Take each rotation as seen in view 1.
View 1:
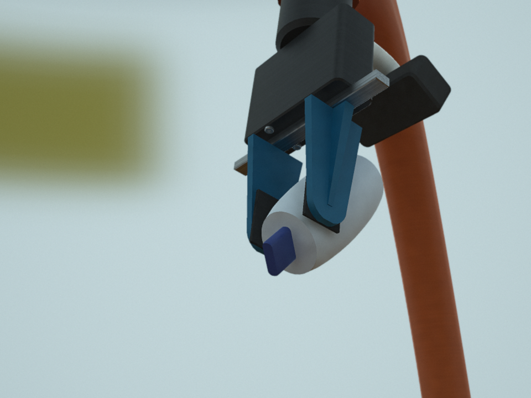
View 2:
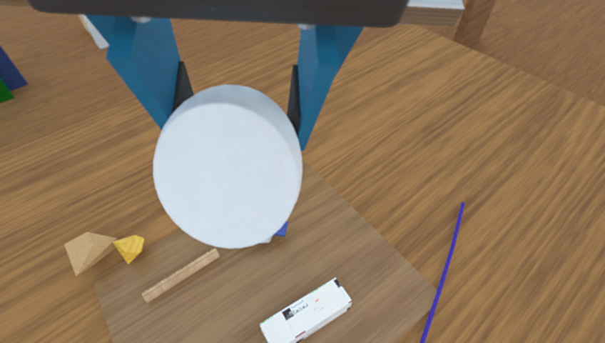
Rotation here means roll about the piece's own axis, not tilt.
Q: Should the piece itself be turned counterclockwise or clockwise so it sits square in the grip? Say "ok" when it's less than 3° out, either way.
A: Counterclockwise
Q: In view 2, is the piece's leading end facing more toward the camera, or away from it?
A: Away
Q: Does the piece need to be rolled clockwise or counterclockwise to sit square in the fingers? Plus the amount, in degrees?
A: Counterclockwise, 28°
